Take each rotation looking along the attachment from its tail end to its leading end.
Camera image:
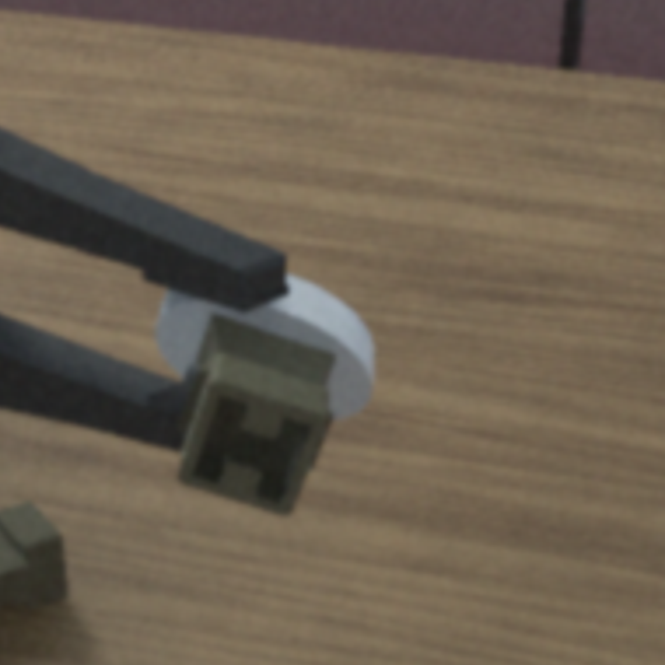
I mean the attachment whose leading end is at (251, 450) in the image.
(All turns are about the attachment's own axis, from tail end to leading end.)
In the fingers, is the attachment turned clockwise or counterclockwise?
Counterclockwise

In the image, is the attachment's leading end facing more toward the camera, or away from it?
Toward
